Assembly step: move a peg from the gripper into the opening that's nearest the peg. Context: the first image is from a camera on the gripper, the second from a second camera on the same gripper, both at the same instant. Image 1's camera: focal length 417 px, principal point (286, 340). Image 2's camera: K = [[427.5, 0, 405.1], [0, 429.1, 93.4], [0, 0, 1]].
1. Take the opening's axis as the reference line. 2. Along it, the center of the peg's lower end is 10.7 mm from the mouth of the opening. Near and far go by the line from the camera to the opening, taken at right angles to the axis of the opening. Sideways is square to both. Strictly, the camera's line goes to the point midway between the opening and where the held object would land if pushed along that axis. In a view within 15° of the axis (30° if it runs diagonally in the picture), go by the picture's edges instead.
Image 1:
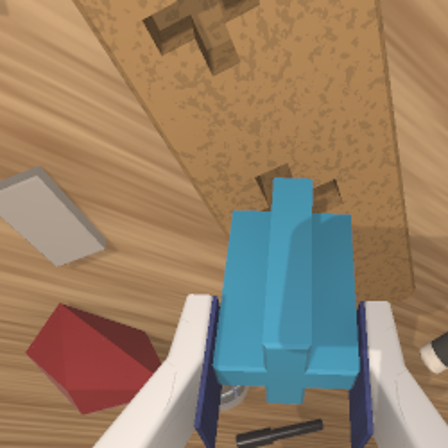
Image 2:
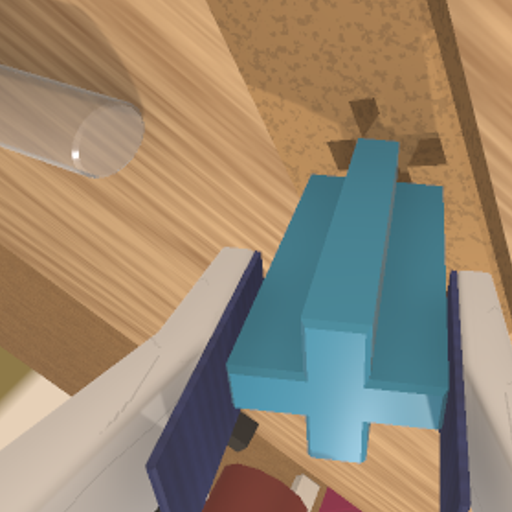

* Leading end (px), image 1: (291, 222)
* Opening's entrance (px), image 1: (289, 212)
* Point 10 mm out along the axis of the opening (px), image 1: (296, 233)
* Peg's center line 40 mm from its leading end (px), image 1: (287, 342)
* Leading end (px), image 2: (376, 194)
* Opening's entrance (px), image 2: (384, 152)
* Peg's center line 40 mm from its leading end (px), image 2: (347, 340)
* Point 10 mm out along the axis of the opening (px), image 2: (371, 175)
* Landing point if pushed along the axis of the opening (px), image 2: (390, 168)
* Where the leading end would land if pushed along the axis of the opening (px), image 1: (284, 200)

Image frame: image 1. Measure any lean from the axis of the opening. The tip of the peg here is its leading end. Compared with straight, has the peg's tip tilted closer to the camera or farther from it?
Closer to the camera.

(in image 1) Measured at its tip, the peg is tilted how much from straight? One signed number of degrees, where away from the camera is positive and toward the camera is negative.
-2°

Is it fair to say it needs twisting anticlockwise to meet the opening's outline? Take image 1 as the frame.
Yes

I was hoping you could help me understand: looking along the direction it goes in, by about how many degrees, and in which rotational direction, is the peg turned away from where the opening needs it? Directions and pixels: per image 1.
20° clockwise

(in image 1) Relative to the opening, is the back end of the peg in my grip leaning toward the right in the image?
No

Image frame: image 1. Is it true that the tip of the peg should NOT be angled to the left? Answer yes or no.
no

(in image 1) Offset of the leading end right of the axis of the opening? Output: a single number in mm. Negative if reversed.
-0.4

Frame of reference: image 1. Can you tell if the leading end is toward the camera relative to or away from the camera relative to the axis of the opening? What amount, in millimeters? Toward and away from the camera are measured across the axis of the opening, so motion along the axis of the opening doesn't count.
Toward, 5.3 mm
